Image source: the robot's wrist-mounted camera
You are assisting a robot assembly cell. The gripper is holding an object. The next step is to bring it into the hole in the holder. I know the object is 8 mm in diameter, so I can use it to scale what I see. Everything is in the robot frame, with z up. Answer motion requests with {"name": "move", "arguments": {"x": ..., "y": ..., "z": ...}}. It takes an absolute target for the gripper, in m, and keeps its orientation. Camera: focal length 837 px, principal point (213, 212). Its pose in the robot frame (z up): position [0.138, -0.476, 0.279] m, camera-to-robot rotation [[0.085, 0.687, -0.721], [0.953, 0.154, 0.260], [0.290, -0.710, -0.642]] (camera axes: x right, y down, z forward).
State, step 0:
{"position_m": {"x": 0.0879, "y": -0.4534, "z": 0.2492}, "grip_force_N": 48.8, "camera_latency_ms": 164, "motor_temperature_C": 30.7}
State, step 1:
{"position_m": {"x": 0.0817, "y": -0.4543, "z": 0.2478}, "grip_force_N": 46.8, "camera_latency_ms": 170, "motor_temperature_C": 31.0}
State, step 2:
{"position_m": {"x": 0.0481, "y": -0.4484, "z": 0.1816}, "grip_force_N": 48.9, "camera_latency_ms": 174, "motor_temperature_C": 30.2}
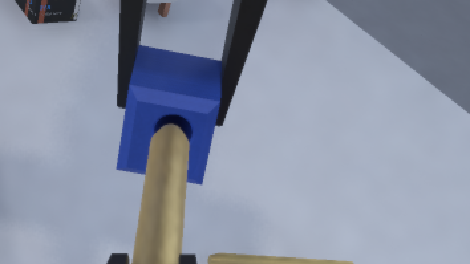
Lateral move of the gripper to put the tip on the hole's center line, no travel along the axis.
{"name": "move", "arguments": {"x": 0.0491, "y": -0.4473, "z": 0.1766}}
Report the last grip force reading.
48.9 N
